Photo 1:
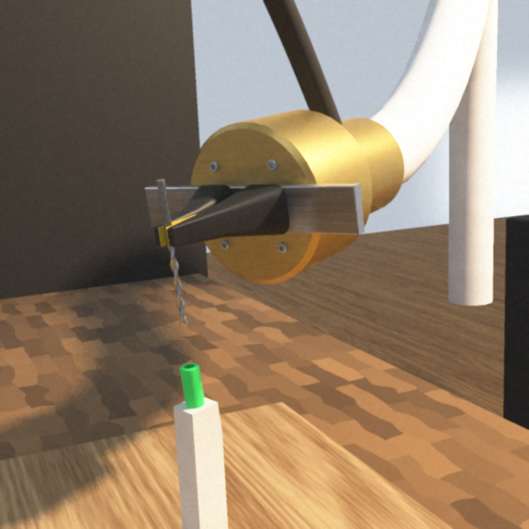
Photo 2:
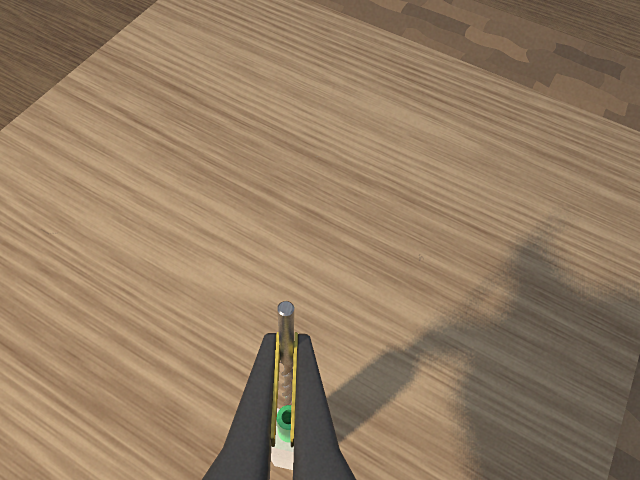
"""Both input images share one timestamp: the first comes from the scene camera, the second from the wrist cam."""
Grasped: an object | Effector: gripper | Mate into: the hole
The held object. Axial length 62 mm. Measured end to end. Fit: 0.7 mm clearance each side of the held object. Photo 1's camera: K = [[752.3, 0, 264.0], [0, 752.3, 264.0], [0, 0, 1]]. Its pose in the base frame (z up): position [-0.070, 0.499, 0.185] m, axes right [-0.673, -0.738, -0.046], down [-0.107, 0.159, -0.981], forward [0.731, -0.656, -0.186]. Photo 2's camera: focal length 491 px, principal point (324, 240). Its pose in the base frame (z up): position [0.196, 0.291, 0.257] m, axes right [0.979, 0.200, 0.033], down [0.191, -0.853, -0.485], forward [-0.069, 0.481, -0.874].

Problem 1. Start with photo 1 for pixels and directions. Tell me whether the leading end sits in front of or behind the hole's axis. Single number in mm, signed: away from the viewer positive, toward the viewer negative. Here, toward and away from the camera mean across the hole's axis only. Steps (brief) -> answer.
Photo 1: leading end at (183, 323), hole at (189, 366)
Photo 2: leading end at (287, 401), hole at (288, 416)
Let g be the gap along the axis, d the offset away from photo 1's camera, and s the offset to the right in photo 1
s ≈ 0.5 mm
In photo 1 it looks 18.4 mm out along the axis: 0.93 g + 0.37 d = 18.4
In photo 2 it looks 4.5 mm out along the axis: 0.26 g - 0.72 d - 0.64 s = 4.5
Solving: g = 19.6 mm, d = 0.4 mm
Final answer: 0.4

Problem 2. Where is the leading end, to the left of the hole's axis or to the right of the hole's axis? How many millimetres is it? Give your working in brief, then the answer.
Leading end at (183, 323), hole at (189, 366)
Gap along the axis ≈ 19.6 mm
Pushed straight in, it lands at (190, 365)
Its miss has a component of 1.3 px to the right
Scale that way ≈ 2.34 px/mm
Offset = 1.3 / 2.34 = 0.6 mm
Final answer: right, 0.6 mm

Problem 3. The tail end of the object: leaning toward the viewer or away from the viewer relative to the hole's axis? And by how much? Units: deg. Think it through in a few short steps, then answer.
If it were straight, the object would be seen about 72° from end-on
It's seen about 72° from end-on
Its tail end leans 72 - 72 = 0°
Final answer: 0°
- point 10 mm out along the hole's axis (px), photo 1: (185, 344)
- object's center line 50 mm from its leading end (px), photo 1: (165, 207)
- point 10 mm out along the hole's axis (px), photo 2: (288, 408)
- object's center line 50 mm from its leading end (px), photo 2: (286, 331)
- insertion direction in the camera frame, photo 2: [-0.05, 0.57, 0.82]
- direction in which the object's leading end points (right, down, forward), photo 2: [-0.05, 0.57, 0.82]
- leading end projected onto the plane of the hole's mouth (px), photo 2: (288, 419)

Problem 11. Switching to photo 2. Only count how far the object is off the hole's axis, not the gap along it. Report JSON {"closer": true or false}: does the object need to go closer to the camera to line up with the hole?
{"closer": false}

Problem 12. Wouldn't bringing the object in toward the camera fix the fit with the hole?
No
